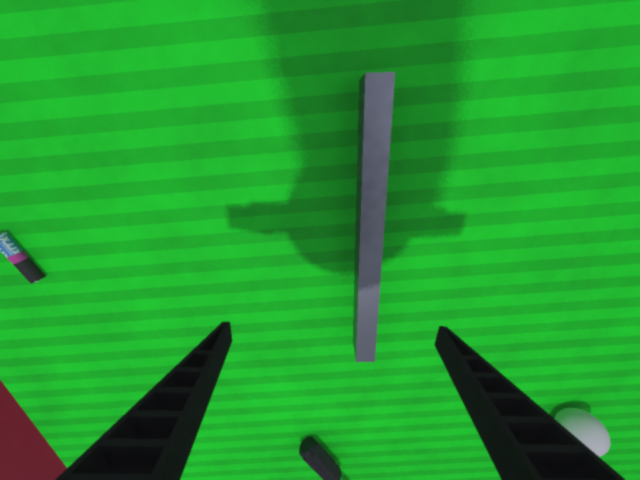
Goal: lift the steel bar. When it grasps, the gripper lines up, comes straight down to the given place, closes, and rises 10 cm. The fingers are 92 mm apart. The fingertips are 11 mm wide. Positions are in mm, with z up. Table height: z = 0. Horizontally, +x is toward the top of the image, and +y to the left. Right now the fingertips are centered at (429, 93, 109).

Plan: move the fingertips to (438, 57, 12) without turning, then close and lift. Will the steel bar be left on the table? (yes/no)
no

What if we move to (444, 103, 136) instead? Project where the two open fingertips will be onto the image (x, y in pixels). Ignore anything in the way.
(170, 352) and (447, 358)

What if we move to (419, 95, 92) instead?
(239, 324) and (417, 327)
